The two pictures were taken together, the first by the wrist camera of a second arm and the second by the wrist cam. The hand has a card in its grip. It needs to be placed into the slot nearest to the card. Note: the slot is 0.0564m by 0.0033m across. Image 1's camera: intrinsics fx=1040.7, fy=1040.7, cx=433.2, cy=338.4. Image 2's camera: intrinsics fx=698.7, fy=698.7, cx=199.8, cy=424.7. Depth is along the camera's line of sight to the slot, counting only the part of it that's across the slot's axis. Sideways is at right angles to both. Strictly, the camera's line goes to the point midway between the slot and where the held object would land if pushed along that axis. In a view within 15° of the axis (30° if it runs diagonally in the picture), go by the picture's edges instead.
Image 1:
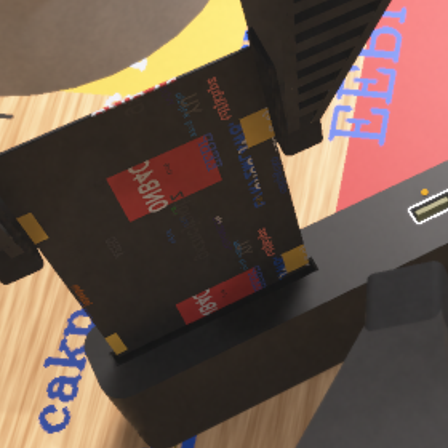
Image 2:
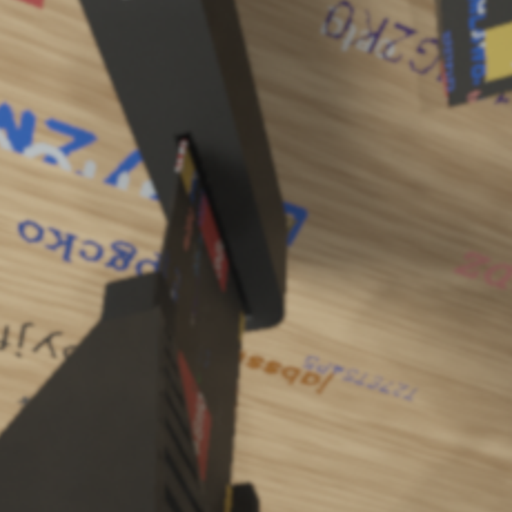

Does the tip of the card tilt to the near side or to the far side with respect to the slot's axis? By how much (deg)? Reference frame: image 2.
0°
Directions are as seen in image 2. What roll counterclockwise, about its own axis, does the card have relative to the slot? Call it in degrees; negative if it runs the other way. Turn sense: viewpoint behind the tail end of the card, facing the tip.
0
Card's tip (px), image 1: (215, 309)
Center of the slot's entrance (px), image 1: (215, 310)
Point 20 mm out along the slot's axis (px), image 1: (198, 274)
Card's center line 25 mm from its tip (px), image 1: (193, 263)
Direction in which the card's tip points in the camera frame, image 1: [0.02, 0.42, 0.91]
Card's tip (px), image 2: (217, 237)
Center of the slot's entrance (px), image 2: (218, 237)
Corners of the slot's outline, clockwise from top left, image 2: (176, 137), (190, 133), (250, 317), (239, 318)
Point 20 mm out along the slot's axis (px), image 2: (211, 291)
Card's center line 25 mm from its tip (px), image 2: (208, 306)
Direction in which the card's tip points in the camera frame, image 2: [0.09, -0.79, 0.60]
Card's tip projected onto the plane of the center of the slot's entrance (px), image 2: (217, 237)
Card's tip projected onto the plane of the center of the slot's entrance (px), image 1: (215, 310)
